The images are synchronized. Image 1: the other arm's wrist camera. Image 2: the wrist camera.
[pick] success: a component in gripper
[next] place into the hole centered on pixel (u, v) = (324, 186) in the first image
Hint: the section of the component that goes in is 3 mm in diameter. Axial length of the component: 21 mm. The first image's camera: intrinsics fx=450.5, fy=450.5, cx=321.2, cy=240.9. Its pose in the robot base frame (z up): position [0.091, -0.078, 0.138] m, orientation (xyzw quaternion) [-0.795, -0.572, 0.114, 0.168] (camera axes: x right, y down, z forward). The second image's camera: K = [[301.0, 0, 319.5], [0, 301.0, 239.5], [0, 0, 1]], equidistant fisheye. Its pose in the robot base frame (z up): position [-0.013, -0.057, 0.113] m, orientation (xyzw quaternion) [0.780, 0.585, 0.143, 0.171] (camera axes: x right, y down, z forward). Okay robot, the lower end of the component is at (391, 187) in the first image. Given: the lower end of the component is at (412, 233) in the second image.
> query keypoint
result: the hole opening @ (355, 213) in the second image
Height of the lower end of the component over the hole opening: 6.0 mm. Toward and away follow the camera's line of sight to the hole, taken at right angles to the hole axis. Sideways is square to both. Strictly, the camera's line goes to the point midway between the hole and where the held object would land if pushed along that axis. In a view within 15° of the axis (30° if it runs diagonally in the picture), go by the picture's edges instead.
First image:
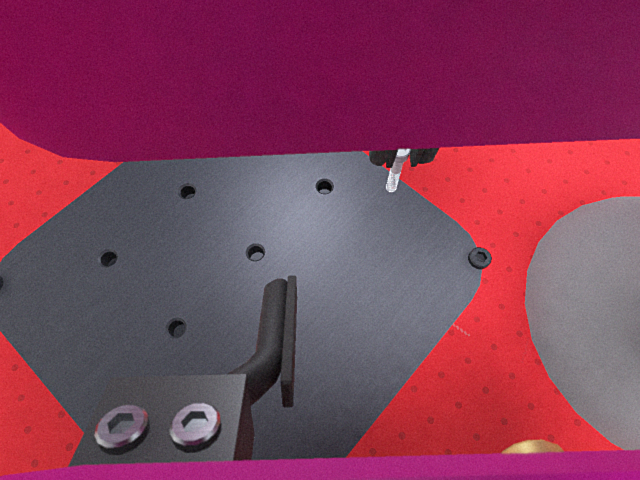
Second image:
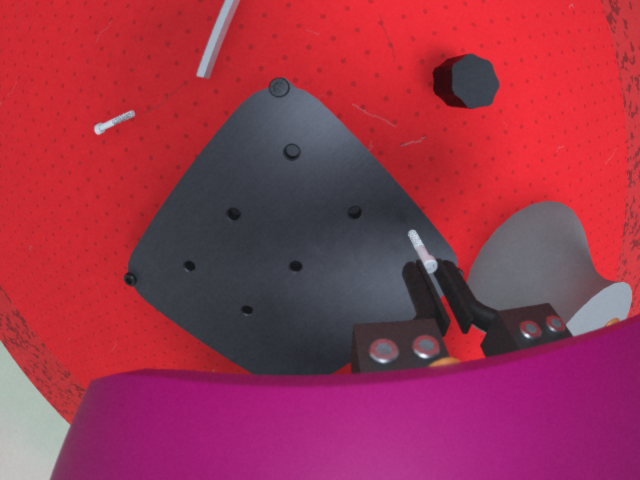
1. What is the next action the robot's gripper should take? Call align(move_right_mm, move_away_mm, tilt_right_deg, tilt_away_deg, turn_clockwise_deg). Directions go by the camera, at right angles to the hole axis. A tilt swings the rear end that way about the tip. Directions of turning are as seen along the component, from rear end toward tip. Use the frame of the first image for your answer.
align(-19.6, 0.6, 2, 3, 0)
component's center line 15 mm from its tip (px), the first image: (398, 161)
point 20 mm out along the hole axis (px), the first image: (326, 148)
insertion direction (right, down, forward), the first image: [-0.01, 0.40, 0.92]
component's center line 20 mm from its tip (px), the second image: (429, 265)
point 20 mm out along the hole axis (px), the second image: (364, 239)
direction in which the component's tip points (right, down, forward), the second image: [0.02, -0.47, 0.88]
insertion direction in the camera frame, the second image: [-0.02, -0.43, 0.90]
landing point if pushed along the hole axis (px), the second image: (407, 226)
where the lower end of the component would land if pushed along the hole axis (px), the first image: (388, 197)
